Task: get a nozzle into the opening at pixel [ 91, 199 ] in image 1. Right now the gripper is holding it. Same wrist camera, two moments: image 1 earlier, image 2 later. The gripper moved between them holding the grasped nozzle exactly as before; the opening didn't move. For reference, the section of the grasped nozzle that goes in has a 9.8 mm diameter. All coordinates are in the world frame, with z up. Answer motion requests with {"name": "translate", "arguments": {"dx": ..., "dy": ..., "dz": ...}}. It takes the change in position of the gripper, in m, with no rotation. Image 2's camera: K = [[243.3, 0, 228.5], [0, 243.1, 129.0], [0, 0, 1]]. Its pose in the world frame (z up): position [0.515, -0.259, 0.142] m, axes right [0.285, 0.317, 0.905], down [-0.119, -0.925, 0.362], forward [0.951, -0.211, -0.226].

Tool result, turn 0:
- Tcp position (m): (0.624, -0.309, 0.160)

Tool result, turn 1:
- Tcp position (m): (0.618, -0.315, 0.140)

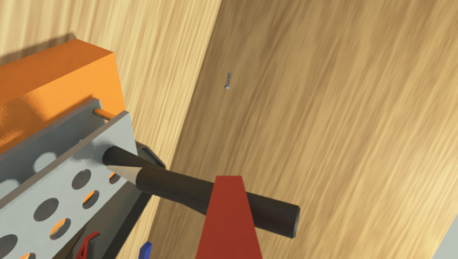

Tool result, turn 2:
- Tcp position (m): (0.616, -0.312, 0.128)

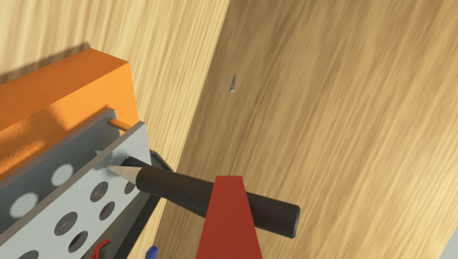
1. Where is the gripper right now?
(0.616, -0.312, 0.128)

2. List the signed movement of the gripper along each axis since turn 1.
(-0.002, 0.003, -0.012)

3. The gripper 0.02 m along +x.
{"name": "translate", "arguments": {"dx": 0.020, "dy": 0.000, "dz": 0.000}}
